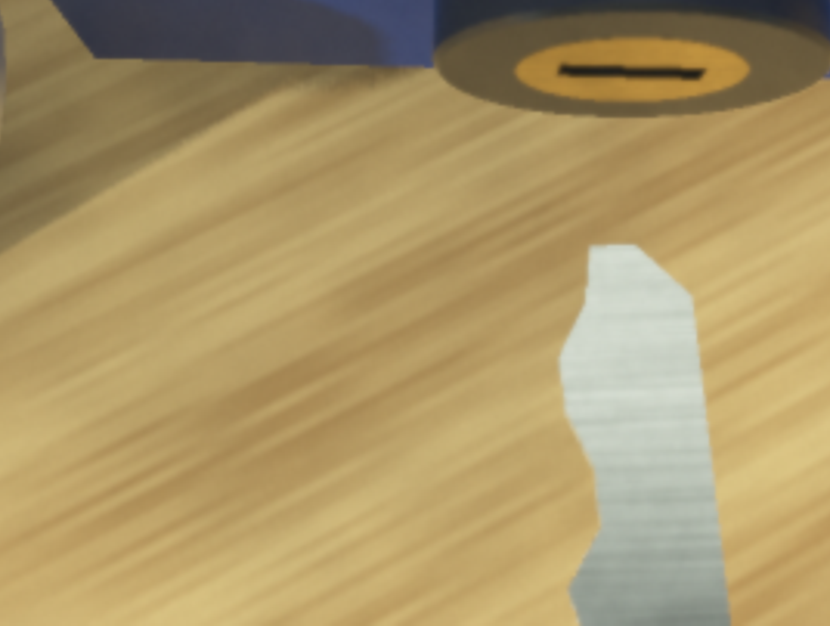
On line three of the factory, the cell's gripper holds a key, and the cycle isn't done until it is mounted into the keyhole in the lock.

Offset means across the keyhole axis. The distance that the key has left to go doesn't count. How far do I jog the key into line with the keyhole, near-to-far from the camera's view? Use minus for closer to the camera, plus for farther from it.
+2 mm
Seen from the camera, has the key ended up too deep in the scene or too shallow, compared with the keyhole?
Too shallow
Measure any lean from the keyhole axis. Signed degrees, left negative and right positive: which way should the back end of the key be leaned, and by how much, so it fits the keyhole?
-4°
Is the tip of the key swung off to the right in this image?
No.
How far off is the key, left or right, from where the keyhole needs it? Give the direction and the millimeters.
1 mm left
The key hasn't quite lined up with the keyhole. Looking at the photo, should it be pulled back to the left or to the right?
It should be pulled back to the right.
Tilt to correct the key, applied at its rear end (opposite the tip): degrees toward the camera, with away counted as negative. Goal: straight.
-3°
